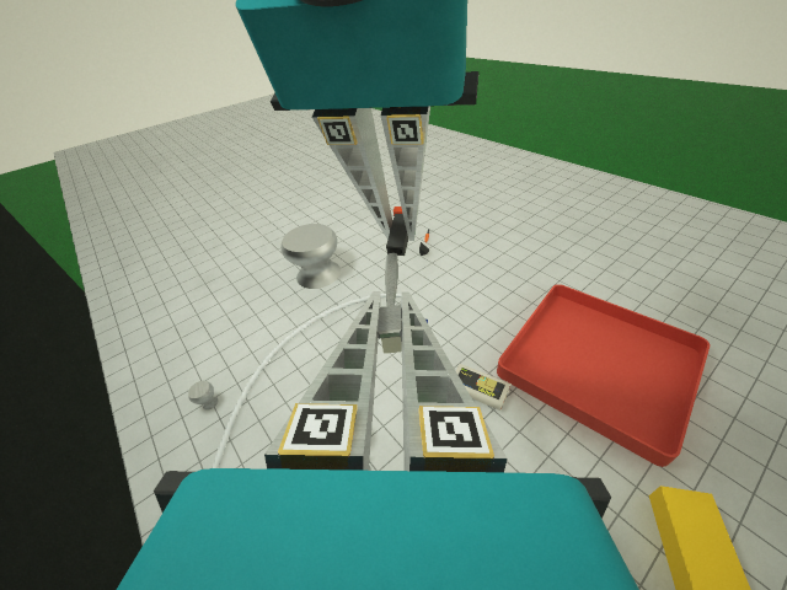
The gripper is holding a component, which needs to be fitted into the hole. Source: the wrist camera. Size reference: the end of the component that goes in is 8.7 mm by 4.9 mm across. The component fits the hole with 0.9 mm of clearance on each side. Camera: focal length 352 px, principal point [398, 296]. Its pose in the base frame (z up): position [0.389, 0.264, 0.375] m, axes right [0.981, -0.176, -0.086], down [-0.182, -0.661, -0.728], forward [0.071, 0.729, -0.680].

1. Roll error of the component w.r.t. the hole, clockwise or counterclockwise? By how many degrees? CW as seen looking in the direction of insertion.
Hard to tell from this view: probably between 10.0° clockwise and 27.0° counterclockwise. I'd look again from closer, or from another side.
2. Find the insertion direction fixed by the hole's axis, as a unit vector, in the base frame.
[0.36, 0.92, 0.18]
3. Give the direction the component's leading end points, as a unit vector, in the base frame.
[0.13, 0.94, -0.30]
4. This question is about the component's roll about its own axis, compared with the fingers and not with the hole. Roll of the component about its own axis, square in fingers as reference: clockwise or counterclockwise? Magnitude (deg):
Can't tell exactly from this view: somewhere between 5.0° clockwise and 33.0° counterclockwise. A closer look or another angle would help.
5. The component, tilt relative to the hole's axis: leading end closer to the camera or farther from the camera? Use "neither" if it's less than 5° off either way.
farther
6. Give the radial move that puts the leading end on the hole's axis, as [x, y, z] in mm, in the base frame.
[1.6, -0.6, -0.4]
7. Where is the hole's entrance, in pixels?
[395, 251]
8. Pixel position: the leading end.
[392, 254]
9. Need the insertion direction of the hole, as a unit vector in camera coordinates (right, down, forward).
[0.17, -0.80, 0.57]
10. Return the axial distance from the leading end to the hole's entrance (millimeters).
4.2 mm
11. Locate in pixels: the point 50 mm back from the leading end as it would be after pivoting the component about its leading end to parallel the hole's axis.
[378, 311]
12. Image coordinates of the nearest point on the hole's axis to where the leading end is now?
[394, 255]
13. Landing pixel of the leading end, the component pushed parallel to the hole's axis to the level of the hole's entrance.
[393, 250]
